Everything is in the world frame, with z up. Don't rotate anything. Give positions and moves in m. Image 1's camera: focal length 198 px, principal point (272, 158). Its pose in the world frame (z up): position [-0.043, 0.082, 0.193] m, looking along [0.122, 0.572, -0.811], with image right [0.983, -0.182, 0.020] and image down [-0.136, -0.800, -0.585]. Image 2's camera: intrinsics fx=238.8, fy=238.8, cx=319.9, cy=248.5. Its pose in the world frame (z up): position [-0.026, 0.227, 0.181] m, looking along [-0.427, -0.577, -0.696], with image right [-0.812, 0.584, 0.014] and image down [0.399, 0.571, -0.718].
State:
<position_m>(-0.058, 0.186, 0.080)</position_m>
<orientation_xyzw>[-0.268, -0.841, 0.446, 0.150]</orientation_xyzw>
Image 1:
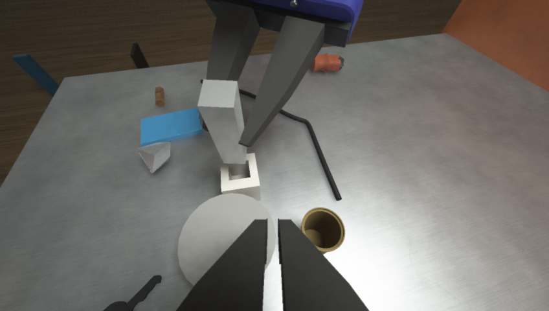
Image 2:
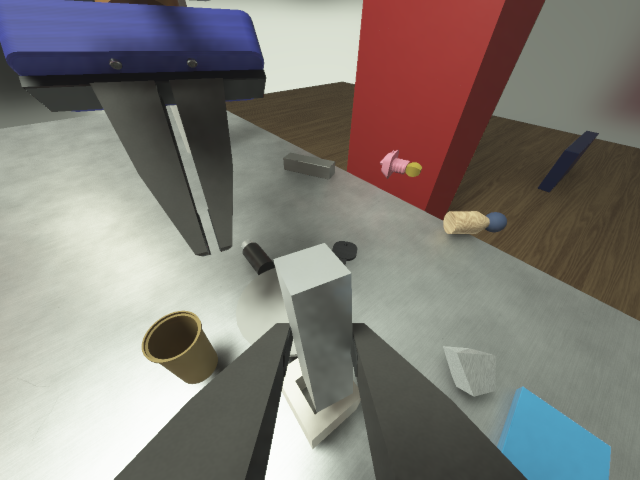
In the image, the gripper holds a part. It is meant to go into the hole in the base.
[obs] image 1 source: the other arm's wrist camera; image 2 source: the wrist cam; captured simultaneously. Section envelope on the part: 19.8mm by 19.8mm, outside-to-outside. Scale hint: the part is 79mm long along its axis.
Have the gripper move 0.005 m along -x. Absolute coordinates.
(-0.063, 0.186, 0.080)
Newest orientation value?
[-0.268, -0.841, 0.446, 0.150]
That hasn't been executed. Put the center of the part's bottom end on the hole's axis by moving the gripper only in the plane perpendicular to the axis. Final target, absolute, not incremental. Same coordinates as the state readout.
(-0.058, 0.180, 0.080)
